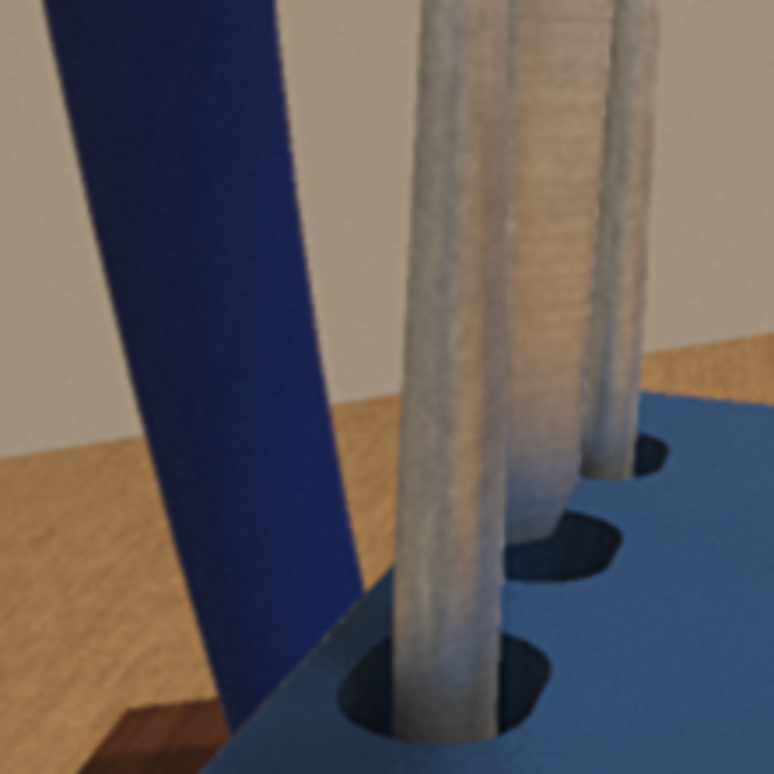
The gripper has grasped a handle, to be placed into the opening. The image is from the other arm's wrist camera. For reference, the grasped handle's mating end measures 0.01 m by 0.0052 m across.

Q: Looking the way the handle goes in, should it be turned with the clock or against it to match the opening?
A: Against it

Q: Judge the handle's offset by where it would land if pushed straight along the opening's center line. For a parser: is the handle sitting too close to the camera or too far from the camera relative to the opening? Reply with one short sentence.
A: It is too close to the camera.

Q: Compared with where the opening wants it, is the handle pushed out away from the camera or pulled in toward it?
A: Pulled in

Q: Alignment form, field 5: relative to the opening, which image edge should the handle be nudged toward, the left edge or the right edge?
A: Right edge

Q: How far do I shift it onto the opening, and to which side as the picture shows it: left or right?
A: 2.0 mm to the right

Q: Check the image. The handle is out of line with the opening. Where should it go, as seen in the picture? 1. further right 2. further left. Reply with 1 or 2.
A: 1
